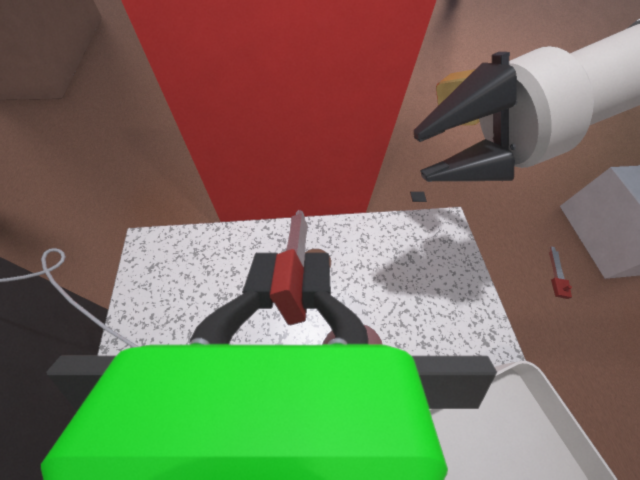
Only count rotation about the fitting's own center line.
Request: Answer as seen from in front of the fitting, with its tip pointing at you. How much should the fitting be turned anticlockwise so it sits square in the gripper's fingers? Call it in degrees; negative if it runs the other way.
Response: +20.7
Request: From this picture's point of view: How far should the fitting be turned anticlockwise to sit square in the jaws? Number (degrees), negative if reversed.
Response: -20.7
